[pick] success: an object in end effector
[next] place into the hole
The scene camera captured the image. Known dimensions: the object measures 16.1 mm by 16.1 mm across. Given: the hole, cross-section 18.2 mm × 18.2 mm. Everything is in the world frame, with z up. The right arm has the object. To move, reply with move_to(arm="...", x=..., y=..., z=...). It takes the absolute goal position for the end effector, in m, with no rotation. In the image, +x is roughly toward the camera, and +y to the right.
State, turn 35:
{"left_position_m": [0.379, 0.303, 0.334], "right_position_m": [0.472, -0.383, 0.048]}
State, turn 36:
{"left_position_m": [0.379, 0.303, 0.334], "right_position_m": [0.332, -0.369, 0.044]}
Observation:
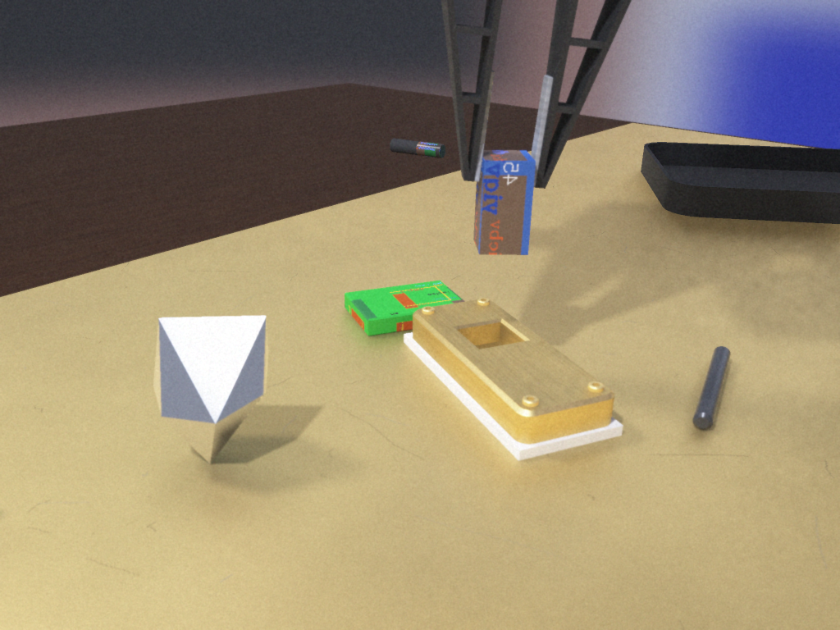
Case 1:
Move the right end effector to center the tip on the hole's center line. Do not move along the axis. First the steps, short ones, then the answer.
Now at [0.332, -0.369, 0.044]
Move by [-0.002, -0.001, 0.000]
x: 0.332 - 0.002 = 0.330
y: -0.369 - 0.001 = -0.370
z: 0.044 + 0.000 = 0.044
Final answer: move_to(arm="right", x=0.330, y=-0.370, z=0.044)

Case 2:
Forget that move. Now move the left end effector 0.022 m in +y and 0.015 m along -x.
move_to(arm="left", x=0.364, y=0.325, z=0.334)
